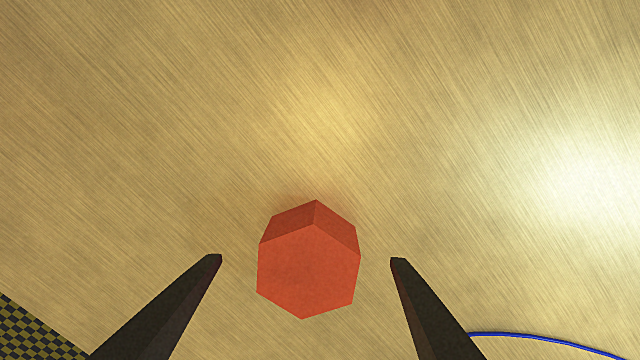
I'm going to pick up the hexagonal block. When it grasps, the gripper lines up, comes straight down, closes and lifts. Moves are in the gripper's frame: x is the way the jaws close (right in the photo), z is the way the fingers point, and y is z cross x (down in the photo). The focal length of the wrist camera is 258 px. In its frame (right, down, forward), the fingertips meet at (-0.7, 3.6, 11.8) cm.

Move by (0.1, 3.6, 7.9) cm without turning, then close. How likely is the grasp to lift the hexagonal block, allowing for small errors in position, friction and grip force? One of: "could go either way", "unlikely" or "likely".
could go either way
